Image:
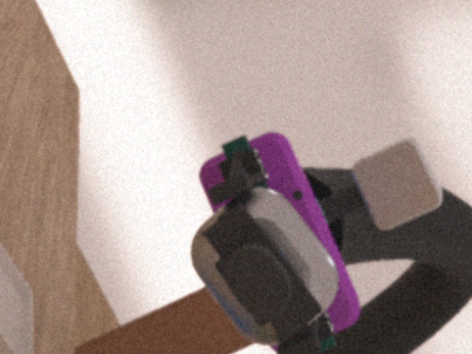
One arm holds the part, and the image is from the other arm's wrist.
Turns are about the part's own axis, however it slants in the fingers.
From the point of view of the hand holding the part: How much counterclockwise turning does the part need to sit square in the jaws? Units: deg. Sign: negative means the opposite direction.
14
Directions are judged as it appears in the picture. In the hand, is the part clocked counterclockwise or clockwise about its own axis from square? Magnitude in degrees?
counterclockwise, 14°
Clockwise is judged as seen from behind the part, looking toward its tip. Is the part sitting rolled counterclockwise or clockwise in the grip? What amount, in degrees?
clockwise, 14°
